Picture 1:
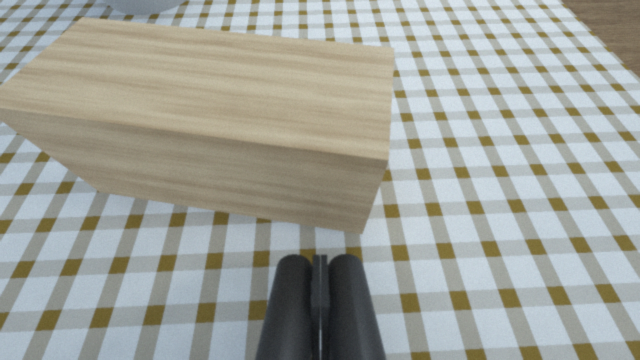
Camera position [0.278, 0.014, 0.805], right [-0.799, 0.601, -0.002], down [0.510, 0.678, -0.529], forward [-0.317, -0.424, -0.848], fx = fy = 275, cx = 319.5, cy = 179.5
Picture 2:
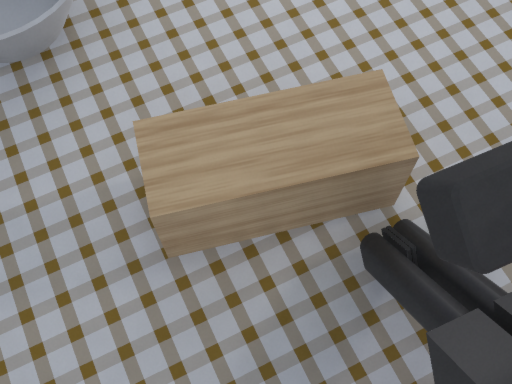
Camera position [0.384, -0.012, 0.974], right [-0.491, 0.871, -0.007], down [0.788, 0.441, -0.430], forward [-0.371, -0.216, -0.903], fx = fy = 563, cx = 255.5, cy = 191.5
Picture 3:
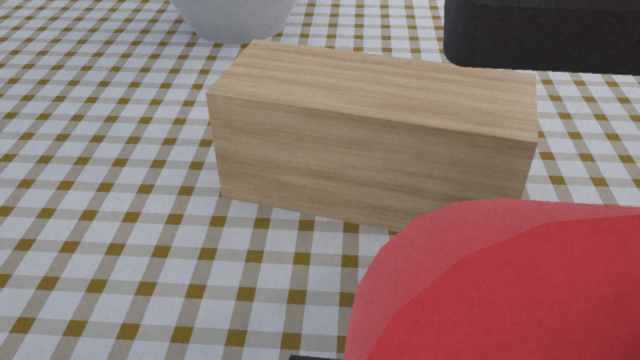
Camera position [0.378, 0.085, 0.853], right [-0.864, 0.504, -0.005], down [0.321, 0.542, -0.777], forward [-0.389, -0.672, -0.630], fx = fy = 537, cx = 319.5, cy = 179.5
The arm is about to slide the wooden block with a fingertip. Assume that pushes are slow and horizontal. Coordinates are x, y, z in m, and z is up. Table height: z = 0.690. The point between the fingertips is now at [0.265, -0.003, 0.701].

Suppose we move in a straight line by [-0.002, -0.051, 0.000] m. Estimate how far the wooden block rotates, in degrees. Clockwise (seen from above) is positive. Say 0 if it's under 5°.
-10
